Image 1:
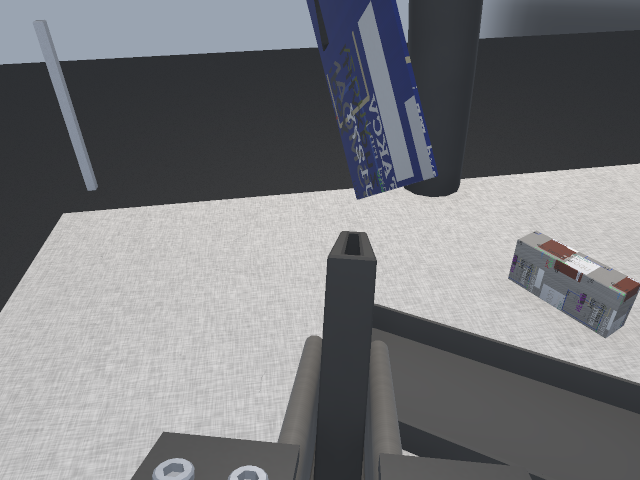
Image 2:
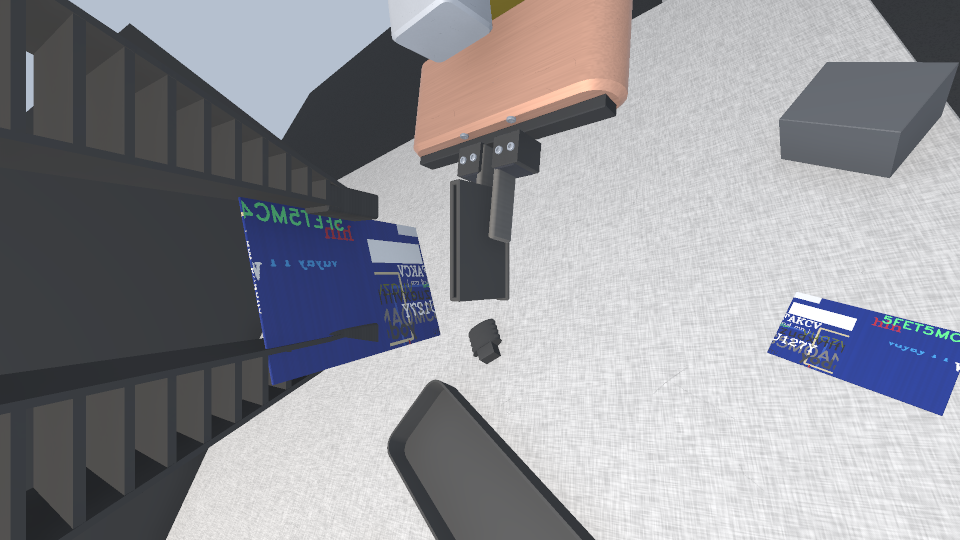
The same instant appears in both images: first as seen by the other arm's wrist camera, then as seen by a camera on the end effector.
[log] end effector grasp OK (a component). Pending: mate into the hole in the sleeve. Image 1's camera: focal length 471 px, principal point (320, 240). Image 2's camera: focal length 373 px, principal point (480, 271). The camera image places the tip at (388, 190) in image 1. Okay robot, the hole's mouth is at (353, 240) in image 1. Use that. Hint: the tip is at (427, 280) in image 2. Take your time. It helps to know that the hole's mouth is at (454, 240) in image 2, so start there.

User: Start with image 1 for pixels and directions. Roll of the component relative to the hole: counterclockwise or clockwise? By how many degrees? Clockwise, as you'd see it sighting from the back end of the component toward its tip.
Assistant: counterclockwise, 16°
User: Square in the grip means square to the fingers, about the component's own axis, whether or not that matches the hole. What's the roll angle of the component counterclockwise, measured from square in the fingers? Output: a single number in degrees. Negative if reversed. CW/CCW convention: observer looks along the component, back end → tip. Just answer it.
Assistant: 16
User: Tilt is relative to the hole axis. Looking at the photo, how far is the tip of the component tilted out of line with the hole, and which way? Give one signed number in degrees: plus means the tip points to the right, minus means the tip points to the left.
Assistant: 18°
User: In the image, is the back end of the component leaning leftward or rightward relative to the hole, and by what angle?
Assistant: Leftward, 18°
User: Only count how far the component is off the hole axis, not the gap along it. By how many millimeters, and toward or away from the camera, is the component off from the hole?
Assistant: 19.9 mm away from the camera.
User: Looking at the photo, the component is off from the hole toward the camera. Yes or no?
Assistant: No
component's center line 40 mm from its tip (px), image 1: (346, 25)
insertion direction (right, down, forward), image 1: [-0.06, 0.99, 0.08]
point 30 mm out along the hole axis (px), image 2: (403, 236)
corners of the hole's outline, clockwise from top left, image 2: (452, 184), (456, 184), (456, 297), (452, 296)
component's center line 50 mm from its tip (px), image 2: (351, 283)
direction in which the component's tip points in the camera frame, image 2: [0.43, 0.00, 0.90]
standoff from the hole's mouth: 10.8 mm
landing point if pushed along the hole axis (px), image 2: (444, 280)
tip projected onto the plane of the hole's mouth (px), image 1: (384, 235)
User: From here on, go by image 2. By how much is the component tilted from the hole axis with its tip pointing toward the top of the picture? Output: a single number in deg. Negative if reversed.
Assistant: -1
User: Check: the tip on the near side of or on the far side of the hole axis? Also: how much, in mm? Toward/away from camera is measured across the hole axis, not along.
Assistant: far side, 6.8 mm
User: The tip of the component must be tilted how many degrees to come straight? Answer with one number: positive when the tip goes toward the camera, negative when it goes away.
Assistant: +18°
